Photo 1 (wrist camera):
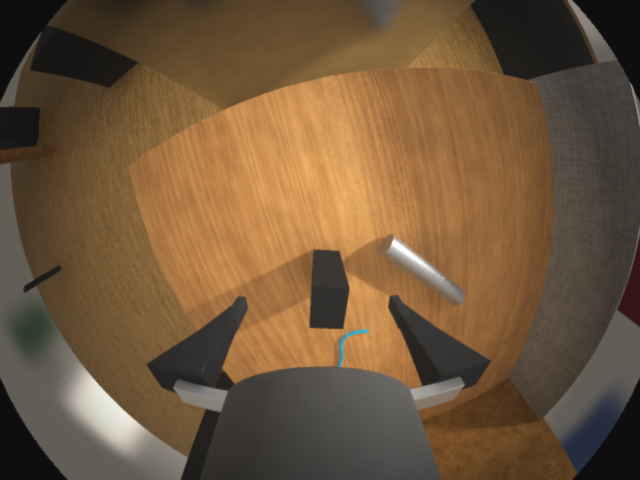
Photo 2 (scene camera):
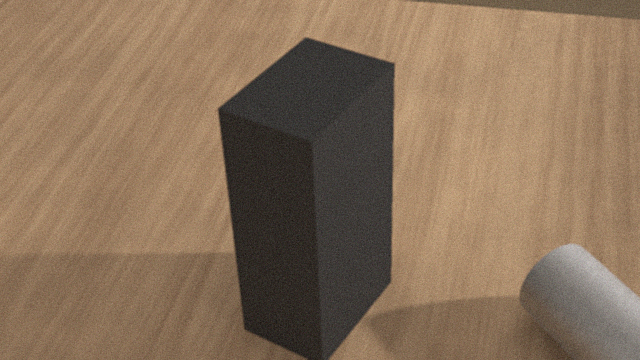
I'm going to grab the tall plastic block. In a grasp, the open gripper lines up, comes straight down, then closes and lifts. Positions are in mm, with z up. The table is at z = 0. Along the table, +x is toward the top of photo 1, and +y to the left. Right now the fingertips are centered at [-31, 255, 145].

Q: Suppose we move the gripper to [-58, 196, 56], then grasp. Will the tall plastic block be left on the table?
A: Yes
